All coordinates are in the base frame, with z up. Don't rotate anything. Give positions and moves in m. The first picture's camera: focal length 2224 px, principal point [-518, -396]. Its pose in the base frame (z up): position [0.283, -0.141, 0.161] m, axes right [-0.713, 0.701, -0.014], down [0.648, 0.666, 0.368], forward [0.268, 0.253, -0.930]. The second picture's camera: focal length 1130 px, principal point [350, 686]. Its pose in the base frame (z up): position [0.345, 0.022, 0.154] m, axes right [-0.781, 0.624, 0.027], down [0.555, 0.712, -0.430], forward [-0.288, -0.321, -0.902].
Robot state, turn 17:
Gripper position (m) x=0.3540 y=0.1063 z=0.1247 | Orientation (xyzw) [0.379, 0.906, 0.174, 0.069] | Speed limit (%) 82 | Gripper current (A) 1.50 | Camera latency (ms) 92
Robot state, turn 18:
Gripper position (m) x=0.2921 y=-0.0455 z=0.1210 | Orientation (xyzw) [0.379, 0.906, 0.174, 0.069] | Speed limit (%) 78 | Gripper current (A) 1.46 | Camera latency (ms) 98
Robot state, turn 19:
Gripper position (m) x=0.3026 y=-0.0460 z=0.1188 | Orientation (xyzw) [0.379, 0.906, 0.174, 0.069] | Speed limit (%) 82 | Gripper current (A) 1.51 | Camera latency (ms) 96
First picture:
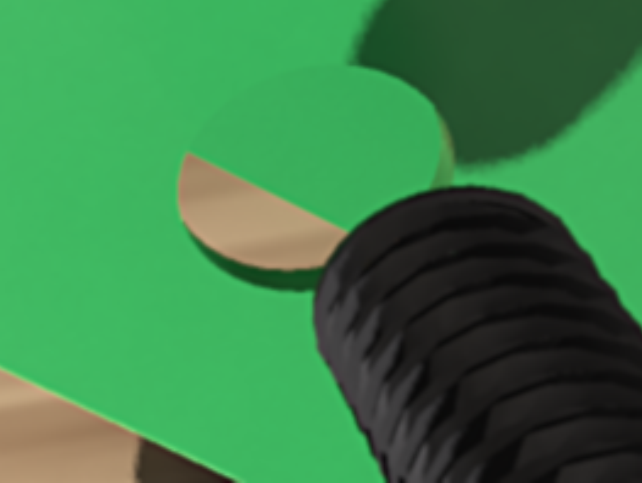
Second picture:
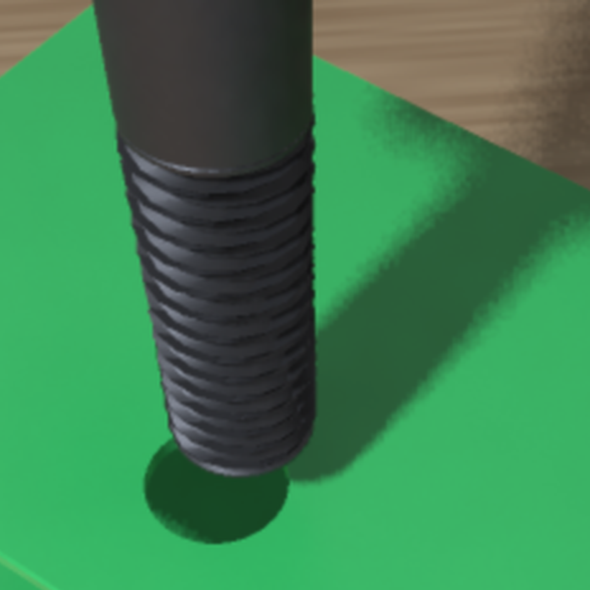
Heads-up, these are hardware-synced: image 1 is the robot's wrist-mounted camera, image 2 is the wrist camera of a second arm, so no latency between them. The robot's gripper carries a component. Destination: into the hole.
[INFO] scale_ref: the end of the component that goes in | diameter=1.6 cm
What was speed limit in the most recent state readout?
82%
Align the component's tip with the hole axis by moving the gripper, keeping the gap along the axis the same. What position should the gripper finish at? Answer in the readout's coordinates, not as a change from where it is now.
x=0.3054 y=-0.0483 z=0.1188
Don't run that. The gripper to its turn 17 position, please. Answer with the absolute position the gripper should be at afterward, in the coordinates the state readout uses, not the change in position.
x=0.3540 y=0.1063 z=0.1247
